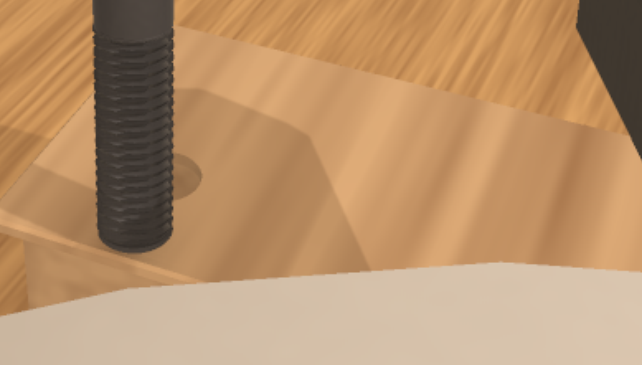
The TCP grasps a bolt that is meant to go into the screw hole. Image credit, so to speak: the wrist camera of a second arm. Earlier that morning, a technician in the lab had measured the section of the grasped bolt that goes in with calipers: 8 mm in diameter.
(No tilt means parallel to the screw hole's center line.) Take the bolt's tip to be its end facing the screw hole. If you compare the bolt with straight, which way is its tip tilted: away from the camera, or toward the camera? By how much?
Toward the camera, 5.9 degrees

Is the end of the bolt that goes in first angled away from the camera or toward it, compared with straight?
toward

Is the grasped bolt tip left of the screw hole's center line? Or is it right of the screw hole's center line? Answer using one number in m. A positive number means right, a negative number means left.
-0.003

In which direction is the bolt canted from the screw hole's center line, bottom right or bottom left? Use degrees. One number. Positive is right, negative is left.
-0.9

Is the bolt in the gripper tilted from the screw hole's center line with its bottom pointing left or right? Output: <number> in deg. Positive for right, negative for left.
-0.9

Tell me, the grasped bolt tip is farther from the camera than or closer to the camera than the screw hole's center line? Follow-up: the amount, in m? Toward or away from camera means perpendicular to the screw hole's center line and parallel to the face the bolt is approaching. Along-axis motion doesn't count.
0.010 m closer

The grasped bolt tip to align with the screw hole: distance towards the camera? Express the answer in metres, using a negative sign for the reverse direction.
-0.010
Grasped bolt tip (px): (135, 232)
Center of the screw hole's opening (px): (162, 176)
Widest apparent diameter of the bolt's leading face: 73 px
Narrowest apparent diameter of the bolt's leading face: 43 px
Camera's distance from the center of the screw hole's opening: 15.4 cm
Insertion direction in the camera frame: [-0.01, 0.85, 0.53]
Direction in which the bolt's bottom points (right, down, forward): [-0.02, 0.90, 0.44]

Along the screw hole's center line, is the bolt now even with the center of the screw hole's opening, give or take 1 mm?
Yes
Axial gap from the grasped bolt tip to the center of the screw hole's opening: 0.001 m
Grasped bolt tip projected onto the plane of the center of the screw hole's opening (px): (135, 236)
